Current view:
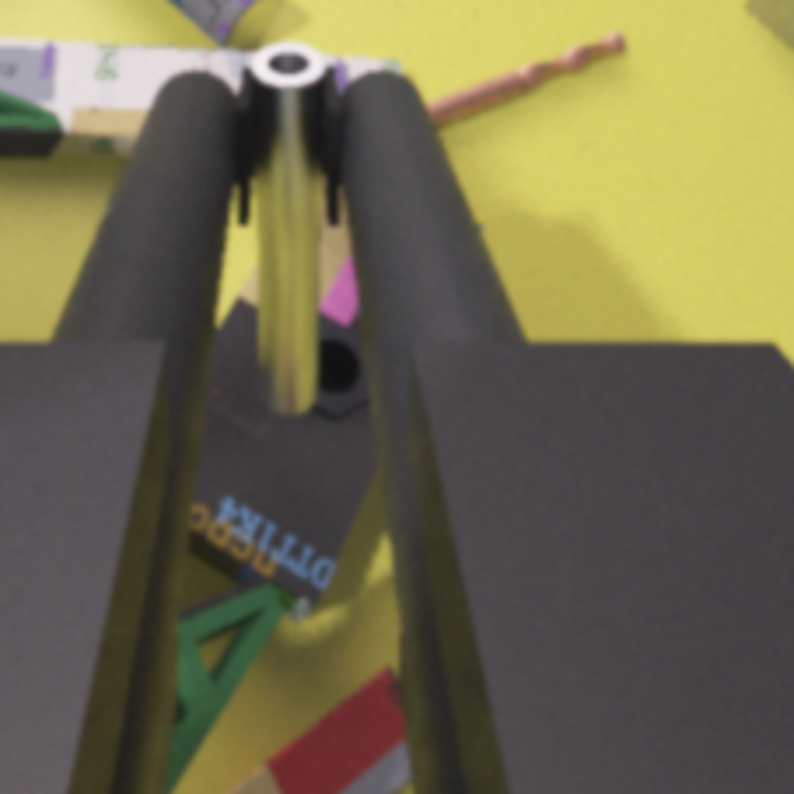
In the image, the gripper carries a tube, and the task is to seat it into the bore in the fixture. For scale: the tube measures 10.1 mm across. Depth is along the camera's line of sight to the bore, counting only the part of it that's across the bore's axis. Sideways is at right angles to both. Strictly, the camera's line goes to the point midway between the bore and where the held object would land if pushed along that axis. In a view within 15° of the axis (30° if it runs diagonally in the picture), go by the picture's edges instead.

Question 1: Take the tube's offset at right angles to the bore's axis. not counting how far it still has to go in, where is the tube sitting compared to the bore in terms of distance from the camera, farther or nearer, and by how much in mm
nearer, 14.5 mm
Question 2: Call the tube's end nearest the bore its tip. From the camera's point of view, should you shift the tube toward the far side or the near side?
The far side
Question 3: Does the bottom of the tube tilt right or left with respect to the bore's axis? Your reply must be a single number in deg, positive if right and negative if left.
17
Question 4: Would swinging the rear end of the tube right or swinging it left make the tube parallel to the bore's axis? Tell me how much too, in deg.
right, 17 degrees
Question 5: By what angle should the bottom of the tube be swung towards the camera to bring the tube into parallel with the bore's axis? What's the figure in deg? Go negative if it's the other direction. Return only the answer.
-9
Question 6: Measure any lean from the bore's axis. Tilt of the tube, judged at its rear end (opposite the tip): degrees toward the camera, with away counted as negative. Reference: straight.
-9°
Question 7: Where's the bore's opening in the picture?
(332, 365)
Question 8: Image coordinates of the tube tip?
(288, 390)
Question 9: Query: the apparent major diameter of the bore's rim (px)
59 px
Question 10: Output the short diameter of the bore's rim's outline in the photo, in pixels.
53 px
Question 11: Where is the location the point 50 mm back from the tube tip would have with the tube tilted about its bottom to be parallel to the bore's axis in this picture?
(357, 260)
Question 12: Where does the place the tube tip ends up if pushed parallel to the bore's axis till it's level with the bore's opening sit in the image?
(275, 414)
